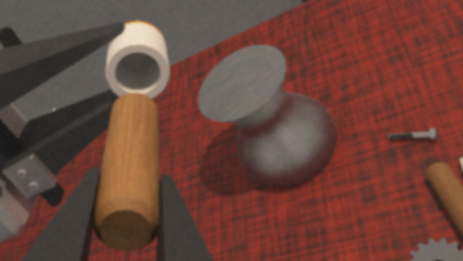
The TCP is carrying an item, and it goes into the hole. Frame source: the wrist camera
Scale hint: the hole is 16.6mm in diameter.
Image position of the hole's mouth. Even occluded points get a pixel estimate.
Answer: (137, 73)
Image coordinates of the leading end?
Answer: (135, 111)
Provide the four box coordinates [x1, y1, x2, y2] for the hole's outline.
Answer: [114, 52, 160, 94]
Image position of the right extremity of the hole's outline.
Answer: (160, 73)
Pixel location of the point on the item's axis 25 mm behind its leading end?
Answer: (132, 149)
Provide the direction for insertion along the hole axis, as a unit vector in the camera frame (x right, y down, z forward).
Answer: [-0.02, -0.46, 0.89]
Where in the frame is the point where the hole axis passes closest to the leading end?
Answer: (138, 95)
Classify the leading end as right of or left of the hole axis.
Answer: left
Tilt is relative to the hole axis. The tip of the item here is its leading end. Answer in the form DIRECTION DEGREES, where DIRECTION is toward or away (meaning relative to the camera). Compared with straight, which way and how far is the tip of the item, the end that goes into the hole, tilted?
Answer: away 2
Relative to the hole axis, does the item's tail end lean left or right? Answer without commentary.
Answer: left
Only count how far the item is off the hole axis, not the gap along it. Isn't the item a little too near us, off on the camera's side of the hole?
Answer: No
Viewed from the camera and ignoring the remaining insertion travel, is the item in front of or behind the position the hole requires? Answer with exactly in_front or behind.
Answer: behind
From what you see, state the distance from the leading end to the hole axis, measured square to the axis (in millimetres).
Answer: 6
